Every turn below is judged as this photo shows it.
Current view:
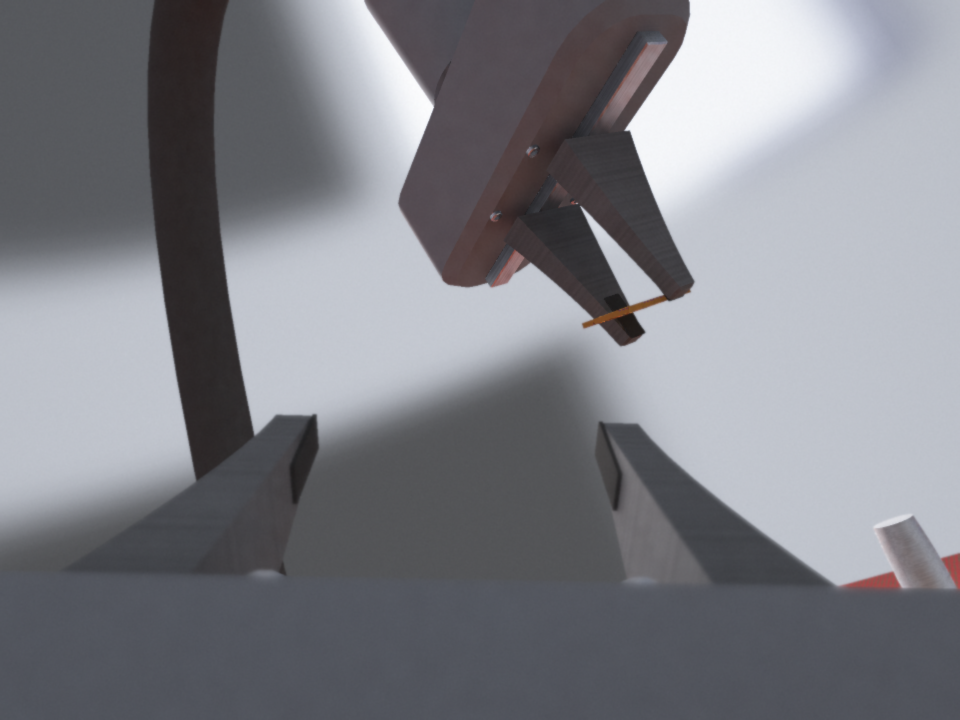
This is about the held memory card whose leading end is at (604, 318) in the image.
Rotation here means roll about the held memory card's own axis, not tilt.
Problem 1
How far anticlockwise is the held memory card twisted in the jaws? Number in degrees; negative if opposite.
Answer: -20
